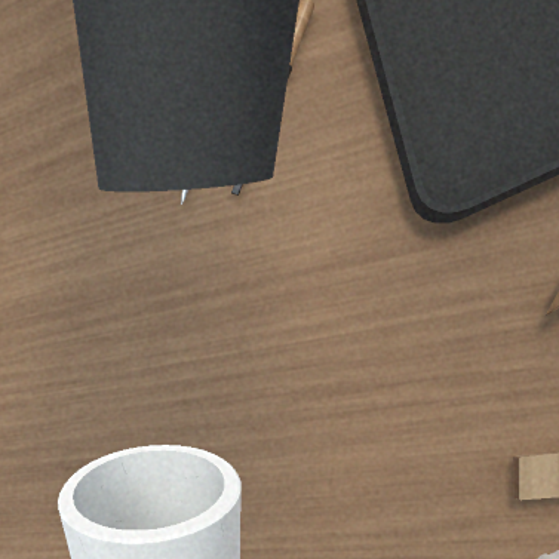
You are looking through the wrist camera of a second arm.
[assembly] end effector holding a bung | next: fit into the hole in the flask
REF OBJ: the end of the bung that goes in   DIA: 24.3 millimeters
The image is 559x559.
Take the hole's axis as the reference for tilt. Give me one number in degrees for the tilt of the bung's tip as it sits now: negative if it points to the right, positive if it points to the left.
+3.6°
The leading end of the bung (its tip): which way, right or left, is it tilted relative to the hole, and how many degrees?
Left, 3.6°
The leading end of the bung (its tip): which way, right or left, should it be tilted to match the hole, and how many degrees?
Right, 3.6°
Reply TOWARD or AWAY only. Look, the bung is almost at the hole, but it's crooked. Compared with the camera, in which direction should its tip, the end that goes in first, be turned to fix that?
TOWARD
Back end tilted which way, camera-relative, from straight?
Toward the camera.
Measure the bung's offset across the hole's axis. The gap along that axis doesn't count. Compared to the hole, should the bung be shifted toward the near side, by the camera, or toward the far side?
Toward the near side, 7.7 mm.
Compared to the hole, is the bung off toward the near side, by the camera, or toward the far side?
Toward the far side, 7.7 mm.
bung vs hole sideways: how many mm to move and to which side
8.8 mm, left
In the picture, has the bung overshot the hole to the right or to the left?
It has overshot to the right.
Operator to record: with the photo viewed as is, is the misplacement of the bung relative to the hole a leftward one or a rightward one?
Rightward
